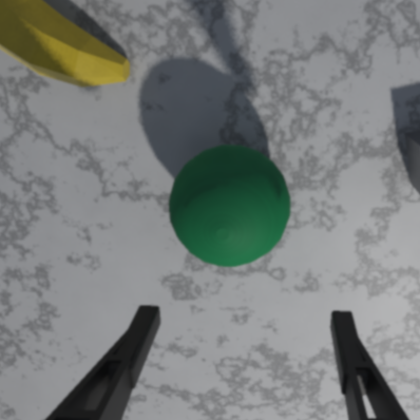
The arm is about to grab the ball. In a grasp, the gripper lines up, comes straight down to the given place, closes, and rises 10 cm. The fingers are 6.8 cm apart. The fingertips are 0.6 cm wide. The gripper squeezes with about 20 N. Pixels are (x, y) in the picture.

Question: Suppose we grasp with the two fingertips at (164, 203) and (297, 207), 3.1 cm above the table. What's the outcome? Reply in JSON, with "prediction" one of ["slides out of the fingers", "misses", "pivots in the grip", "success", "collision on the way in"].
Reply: {"prediction": "success"}
